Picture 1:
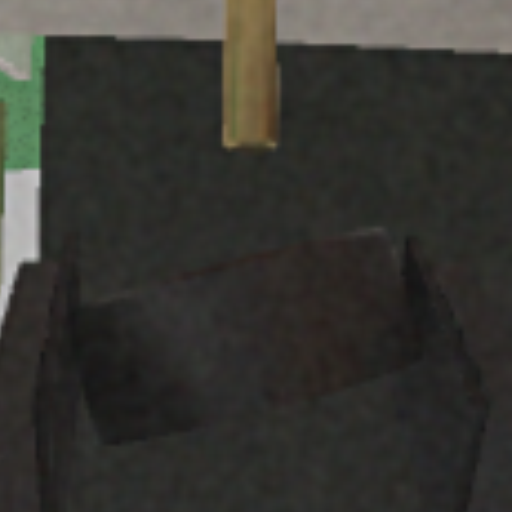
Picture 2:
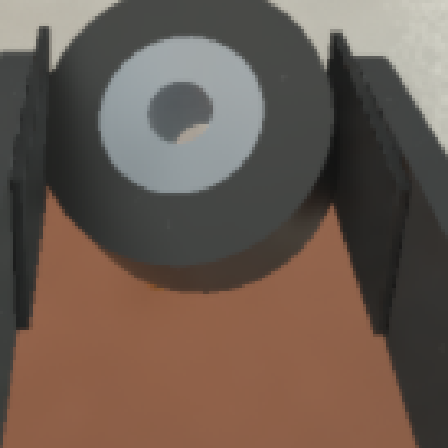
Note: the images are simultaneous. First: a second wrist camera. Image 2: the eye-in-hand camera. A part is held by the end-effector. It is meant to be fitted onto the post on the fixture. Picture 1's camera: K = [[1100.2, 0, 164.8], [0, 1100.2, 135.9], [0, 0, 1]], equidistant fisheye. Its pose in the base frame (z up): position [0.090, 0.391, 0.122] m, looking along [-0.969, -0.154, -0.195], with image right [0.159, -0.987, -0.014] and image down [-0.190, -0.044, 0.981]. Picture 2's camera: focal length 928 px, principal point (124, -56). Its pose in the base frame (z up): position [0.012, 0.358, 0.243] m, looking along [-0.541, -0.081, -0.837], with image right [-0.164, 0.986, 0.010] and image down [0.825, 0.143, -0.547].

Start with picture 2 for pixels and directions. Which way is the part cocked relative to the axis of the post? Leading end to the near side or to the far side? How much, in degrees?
4° to the far side
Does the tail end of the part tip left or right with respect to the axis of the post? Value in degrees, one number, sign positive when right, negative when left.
-15
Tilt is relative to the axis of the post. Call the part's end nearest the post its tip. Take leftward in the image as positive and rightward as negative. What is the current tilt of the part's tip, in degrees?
-15°
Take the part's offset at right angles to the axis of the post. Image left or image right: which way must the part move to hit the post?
Image left
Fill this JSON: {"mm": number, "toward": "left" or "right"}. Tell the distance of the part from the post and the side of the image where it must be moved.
{"mm": 3, "toward": "left"}
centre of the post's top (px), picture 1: (250, 149)
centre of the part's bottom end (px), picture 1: (226, 272)
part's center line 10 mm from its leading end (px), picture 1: (247, 353)
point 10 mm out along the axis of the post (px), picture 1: (250, 229)
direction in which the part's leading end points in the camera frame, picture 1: [-0.25, -0.95, 0.19]
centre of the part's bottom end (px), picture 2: (201, 152)
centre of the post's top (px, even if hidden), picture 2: (175, 176)
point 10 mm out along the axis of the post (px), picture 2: (178, 155)
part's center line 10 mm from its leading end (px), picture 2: (188, 127)
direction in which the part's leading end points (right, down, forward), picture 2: [0.25, 0.53, 0.81]
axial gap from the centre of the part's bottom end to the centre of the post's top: 15 mm
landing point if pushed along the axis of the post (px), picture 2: (194, 187)
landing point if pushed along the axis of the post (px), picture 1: (226, 146)
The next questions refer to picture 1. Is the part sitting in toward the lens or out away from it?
in
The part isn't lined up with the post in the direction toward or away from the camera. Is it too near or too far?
Too near
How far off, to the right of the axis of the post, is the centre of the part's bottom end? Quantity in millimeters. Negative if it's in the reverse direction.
-3
